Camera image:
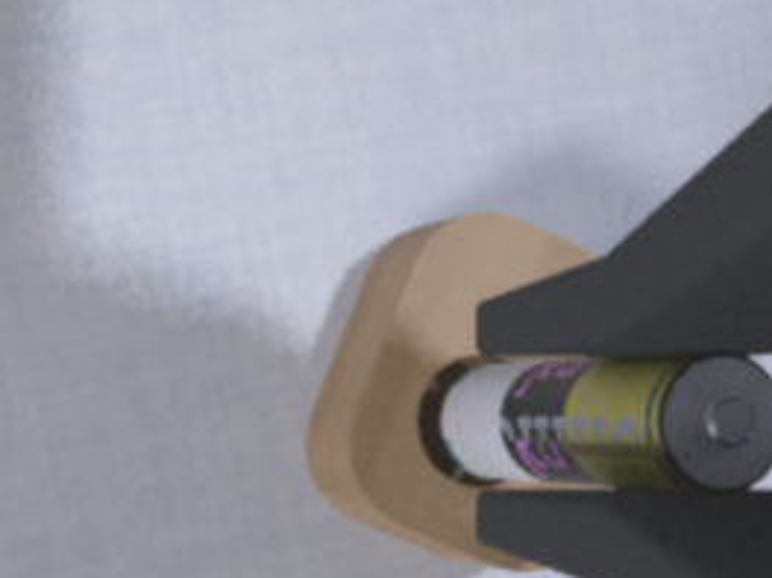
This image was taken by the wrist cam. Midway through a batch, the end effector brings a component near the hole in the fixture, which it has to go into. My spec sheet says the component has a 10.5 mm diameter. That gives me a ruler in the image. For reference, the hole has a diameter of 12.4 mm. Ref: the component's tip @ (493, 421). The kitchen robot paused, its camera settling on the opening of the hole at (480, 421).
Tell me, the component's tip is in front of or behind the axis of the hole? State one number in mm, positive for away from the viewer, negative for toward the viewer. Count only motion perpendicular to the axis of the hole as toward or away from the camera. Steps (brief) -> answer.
Tip at (493, 421), hole at (480, 421)
Gap along the axis ≈ 1.1 mm
Pushed straight in, it lands at (489, 421)
Its miss has a component of 9.1 px away from the viewer
Scale that way ≈ 10.08 px/mm
Offset = 9.1 / 10.08 = 0.9 mm
Answer: 0.9
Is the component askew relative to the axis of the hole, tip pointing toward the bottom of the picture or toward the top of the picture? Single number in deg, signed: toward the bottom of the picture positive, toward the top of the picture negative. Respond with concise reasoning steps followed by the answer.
Tip at (493, 421)
30 mm back along its center line: (638, 422)
If it were straight, that would be at (638, 421)
The difference has a component of 1.1 px toward the bottom of the picture
At about 12.69 px/mm, that's 1.1 / 12.69 = 0.1 mm
Its back end leans asin(0.1 / 30) = 0° that way
Answer: 0
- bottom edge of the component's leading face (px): (493, 475)
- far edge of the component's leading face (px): (544, 421)
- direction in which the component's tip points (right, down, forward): [-0.26, 0.01, 0.96]
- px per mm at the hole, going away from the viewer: 10.1
